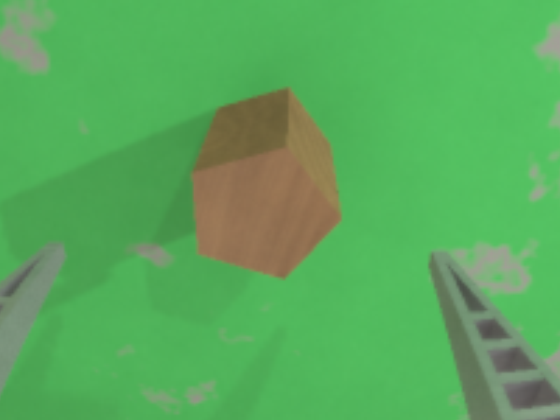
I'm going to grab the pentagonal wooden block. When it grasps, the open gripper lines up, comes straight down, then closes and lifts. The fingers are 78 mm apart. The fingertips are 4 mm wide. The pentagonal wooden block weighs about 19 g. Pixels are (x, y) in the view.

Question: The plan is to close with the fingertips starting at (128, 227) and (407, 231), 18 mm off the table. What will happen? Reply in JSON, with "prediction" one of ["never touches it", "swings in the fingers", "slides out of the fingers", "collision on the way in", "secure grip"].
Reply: {"prediction": "slides out of the fingers"}
